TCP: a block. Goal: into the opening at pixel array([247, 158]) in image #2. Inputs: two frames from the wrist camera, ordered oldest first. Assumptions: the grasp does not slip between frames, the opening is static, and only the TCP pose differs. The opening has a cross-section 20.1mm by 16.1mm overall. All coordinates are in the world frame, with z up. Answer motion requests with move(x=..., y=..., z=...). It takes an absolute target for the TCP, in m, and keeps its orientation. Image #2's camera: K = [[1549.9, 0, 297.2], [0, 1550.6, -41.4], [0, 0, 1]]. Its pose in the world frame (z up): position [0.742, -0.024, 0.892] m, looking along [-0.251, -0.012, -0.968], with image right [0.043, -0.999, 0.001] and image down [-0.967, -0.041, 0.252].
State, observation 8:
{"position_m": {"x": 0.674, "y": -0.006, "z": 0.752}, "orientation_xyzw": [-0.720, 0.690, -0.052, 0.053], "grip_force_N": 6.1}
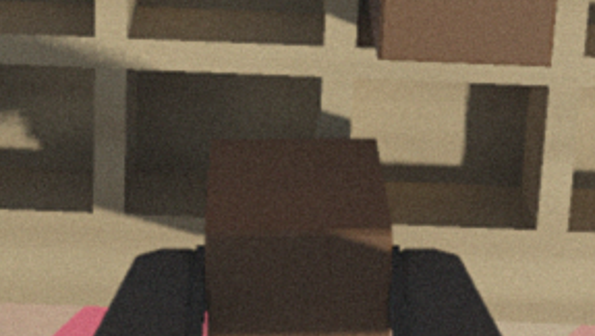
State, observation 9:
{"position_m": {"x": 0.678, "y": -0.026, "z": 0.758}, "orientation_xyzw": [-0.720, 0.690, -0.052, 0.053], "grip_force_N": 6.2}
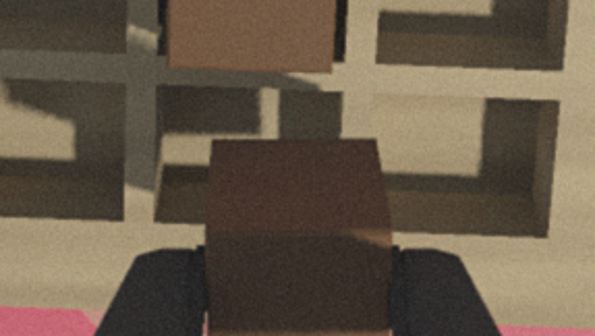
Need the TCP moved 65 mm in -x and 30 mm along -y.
move(x=0.613, y=-0.056, z=0.758)

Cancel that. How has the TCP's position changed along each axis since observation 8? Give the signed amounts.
{"x": 0.004, "y": -0.020, "z": 0.006}

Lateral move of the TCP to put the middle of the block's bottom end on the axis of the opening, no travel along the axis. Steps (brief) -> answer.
Now at {"x": 0.678, "y": -0.026, "z": 0.758}
Move by {"x": 0.000, "y": 0.005, "z": 0.000}
x: 0.678 + 0.000 = 0.678
y: -0.026 + 0.005 = -0.021
z: 0.758 + 0.000 = 0.758
Answer: move(x=0.678, y=-0.021, z=0.758)
